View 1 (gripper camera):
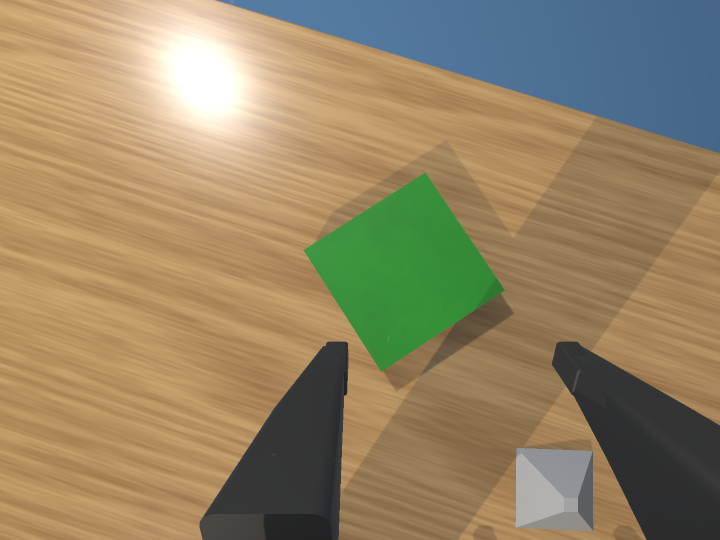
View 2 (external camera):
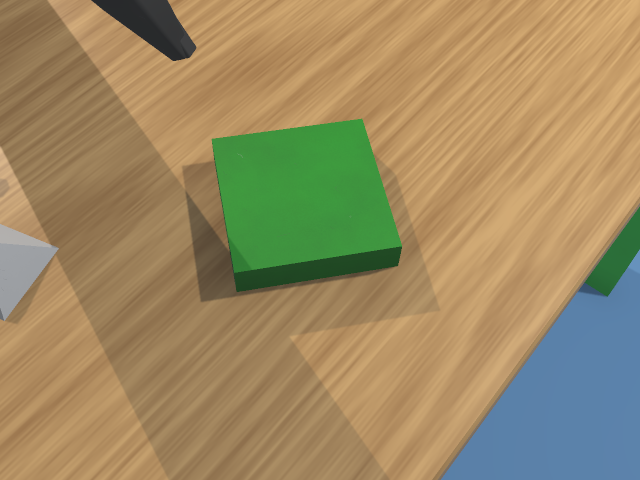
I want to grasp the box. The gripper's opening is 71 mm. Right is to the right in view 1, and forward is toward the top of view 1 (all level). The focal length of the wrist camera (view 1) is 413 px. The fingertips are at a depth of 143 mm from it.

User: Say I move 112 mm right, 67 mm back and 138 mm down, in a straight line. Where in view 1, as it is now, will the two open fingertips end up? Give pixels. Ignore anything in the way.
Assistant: (522, 430) and (629, 430)

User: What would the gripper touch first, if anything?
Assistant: Nothing

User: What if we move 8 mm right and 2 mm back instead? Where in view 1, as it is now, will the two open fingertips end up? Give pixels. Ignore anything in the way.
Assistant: (371, 358) and (577, 358)

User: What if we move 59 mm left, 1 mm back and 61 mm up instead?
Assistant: (40, 396) and (397, 396)
